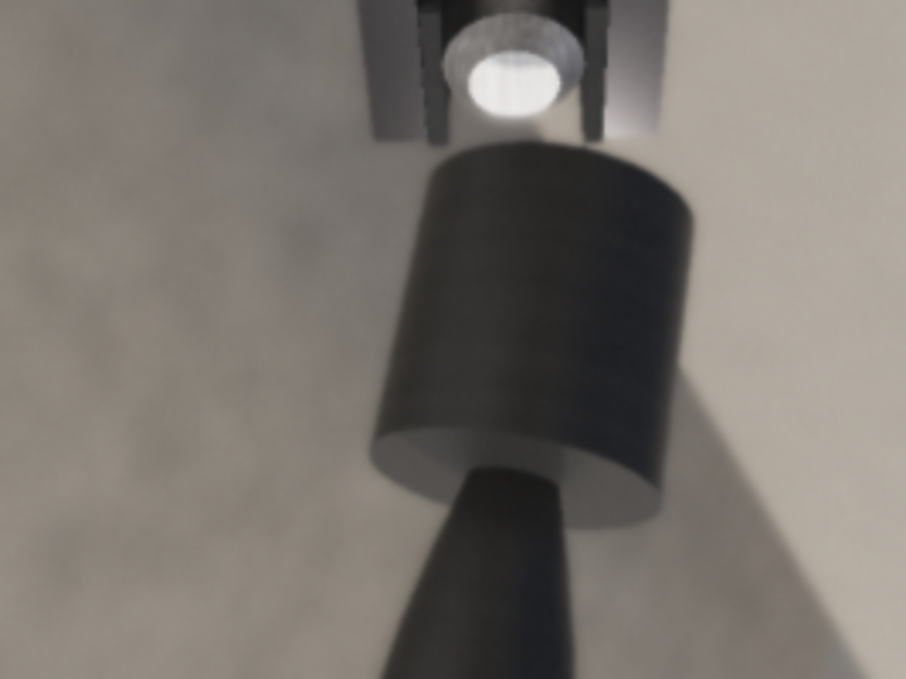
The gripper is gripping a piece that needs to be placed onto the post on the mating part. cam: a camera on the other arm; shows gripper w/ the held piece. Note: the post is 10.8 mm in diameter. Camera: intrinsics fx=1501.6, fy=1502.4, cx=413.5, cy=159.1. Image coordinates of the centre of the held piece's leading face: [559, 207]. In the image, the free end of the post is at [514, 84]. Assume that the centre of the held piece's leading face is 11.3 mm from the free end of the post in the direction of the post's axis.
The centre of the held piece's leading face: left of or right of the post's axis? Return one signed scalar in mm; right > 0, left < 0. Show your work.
Leading end at [559, 207], post at [514, 84]
Gap along the axis ≈ 11.3 mm
Pushed straight on, it lands at [554, 95]
Its miss has a component of 39.6 px right
Scale that way ≈ 13.23 px/mm
Offset = 39.6 / 13.23 = 3.0 mm
=> 3.0

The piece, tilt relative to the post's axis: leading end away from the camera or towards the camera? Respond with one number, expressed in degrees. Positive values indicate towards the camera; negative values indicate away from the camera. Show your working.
If it were straight, the piece would be seen about 49° from end-on
It's seen about 63° from end-on
Its tail end leans 63 - 49 = 14° away from the camera, so its leading end points towards the camera
=> 14

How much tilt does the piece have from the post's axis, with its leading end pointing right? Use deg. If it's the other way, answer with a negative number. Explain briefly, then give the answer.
Leading end at [559, 207]
30 mm back along its center line: [488, 635]
If it were straight, that would be at [577, 602]
The difference has a component of 92.3 px left
At about 16.85 px/mm, that's 92.3 / 16.85 = 5.5 mm
Its tail end leans asin(5.5 / 30) = 11° that way, so its leading end points right
=> 11

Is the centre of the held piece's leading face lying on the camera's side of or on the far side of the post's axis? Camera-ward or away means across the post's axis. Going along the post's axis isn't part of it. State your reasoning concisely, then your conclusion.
Leading end at [559, 207], post at [514, 84]
Gap along the axis ≈ 11.3 mm
Pushed straight on, it lands at [554, 95]
Its miss has a component of 12.1 px away from the camera
Scale that way ≈ 9.41 px/mm
Offset = 12.1 / 9.41 = 1.3 mm
=> Far side
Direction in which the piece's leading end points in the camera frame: [0.19, -0.86, 0.47]
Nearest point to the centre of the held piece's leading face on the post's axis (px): [516, 197]
